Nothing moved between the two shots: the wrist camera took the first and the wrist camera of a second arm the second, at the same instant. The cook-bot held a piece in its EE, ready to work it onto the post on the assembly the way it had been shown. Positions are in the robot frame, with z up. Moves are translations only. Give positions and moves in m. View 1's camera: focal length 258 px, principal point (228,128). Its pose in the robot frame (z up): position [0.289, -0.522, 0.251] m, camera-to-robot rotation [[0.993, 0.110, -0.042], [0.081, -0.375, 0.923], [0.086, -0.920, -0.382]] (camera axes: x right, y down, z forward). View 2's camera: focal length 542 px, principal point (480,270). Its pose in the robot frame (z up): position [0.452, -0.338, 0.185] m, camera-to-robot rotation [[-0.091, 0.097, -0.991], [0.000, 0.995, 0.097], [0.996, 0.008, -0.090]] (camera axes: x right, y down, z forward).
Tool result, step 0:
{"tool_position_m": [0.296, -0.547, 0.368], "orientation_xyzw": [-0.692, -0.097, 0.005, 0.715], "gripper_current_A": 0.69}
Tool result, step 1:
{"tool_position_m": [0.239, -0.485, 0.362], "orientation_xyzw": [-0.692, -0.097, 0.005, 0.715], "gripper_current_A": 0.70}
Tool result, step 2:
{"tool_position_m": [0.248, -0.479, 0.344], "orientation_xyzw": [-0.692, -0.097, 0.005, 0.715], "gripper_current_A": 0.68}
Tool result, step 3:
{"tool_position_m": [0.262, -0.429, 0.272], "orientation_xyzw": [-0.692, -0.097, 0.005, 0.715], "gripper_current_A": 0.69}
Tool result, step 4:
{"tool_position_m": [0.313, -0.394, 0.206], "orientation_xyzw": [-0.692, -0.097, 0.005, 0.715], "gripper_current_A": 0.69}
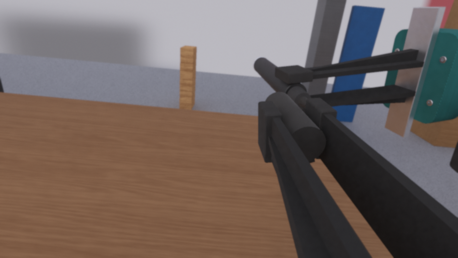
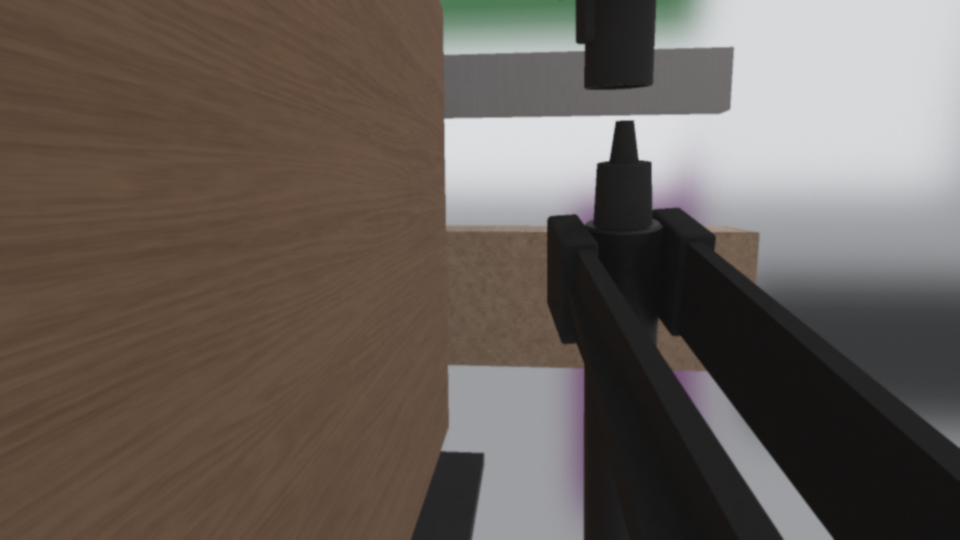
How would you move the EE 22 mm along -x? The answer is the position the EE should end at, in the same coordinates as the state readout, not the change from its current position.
[0.291, -0.394, 0.206]
